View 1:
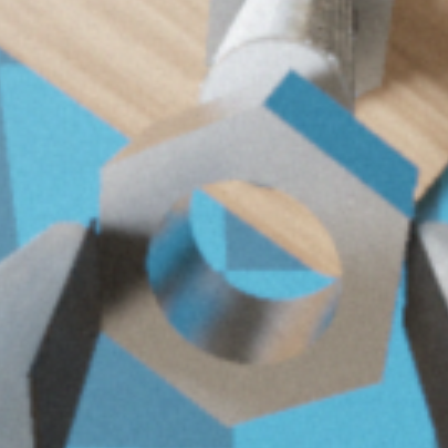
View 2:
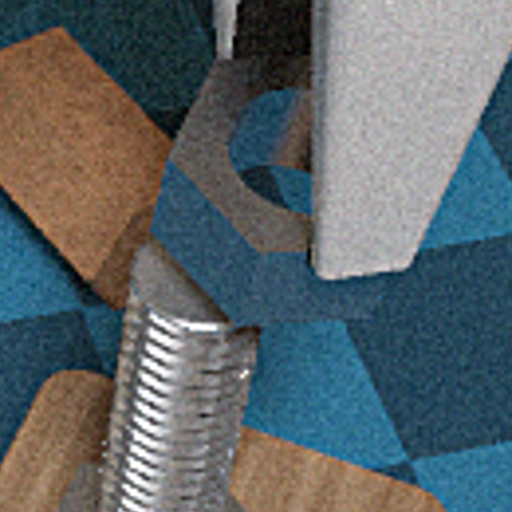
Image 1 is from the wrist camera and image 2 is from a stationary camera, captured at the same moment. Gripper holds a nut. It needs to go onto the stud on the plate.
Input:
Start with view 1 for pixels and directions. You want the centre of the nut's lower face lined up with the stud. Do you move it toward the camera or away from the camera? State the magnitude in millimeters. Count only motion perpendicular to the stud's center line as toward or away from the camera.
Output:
10.4 mm toward

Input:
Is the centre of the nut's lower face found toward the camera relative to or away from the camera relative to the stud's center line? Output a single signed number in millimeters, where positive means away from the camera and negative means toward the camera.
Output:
10.4

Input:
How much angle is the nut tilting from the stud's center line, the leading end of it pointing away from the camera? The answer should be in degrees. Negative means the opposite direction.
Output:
-2

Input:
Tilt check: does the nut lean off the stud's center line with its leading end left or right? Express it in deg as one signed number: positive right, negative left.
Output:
7

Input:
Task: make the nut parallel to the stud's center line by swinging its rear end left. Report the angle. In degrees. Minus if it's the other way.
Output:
-7

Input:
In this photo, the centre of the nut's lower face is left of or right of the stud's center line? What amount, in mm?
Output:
2.7 mm right
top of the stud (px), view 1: (274, 115)
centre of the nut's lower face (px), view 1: (274, 219)
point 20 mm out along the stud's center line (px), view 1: (261, 165)
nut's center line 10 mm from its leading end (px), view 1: (257, 250)
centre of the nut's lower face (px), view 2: (281, 225)
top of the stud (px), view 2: (201, 274)
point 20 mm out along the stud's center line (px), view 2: (219, 173)
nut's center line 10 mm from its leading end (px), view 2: (294, 182)
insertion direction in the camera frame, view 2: [-0.10, 0.73, 0.68]
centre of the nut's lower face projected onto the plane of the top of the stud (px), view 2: (273, 260)
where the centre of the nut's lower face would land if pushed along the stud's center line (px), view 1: (278, 199)
